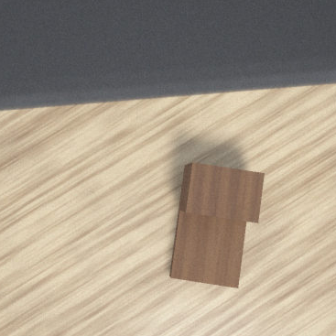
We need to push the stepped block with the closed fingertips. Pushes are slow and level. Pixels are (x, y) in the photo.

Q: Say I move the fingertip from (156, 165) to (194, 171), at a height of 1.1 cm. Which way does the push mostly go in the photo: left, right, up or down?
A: right

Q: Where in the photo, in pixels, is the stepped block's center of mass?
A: (216, 206)

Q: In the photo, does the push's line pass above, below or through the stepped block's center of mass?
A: Above it

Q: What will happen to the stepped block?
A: It slides, and turns clockwise by about 15° (seen from above).
